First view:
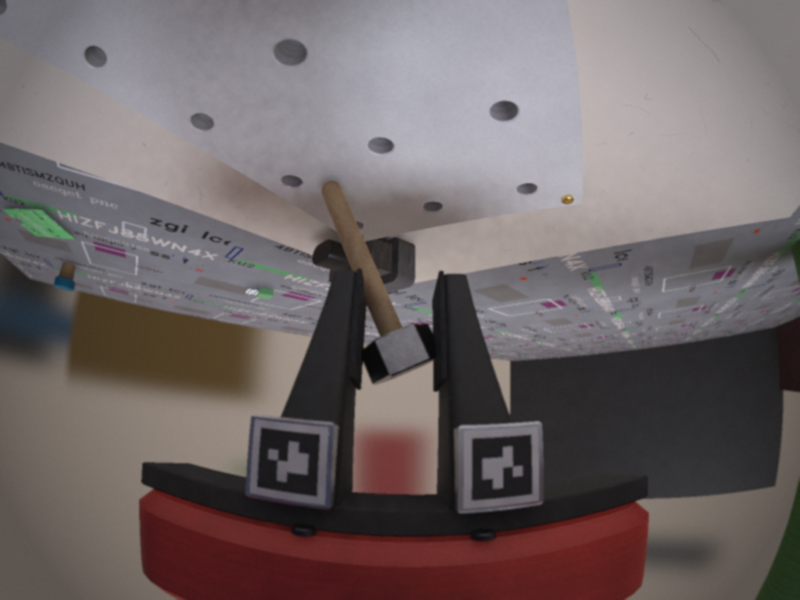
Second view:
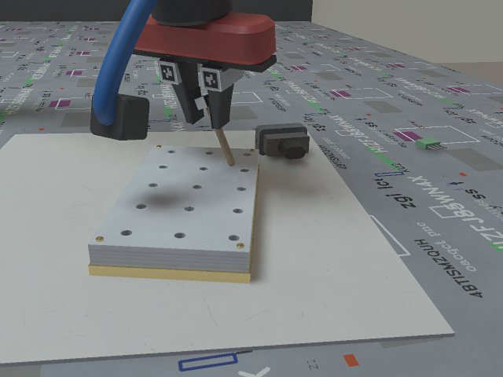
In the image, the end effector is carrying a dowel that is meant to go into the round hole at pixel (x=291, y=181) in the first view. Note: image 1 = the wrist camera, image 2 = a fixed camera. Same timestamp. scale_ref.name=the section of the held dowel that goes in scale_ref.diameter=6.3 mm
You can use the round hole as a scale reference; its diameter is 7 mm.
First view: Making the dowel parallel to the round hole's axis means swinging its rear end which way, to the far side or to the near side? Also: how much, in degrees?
11° to the far side

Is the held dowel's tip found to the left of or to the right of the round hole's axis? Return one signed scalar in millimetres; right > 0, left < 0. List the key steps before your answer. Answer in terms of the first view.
Tip at [328, 183], round hole at [291, 181]
Gap along the axis ≈ 0.5 mm
Pushed straight in, it lands at [328, 182]
Its miss has a component of 36.8 px right
Scale that way ≈ 3.09 px/mm
Offset = 36.8 / 3.09 = 11.9 mm
=> +11.9

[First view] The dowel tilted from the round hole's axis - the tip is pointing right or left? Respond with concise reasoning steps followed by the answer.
Tip at [328, 183]
50 mm back along its center line: [389, 328]
If it were straight, that would be at [310, 344]
The difference has a component of 72.5 px right
At about 3.75 px/mm, that's 72.5 / 3.75 = 19.3 mm
Its rear end leans asin(19.3 / 50) = 23° that way, so its tip points left
=> left

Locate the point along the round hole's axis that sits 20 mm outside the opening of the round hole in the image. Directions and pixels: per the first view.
[280, 237]

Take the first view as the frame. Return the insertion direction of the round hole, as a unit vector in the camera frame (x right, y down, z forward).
[0.03, -0.97, 0.24]

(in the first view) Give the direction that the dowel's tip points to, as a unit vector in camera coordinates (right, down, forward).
[-0.40, -0.88, 0.25]

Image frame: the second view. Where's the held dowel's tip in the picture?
[232, 165]

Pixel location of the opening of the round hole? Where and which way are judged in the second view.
[244, 170]

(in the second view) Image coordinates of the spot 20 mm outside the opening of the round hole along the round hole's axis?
[245, 147]

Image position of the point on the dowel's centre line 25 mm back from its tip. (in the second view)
[221, 137]

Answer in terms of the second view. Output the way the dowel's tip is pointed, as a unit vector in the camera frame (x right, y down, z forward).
[0.36, 0.91, 0.21]

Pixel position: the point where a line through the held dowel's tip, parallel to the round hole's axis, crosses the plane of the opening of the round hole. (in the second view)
[232, 166]

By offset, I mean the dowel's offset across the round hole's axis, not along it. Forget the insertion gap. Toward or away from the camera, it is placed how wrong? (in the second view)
Too far away from the camera

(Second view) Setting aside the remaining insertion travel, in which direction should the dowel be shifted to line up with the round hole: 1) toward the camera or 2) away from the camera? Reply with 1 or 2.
1
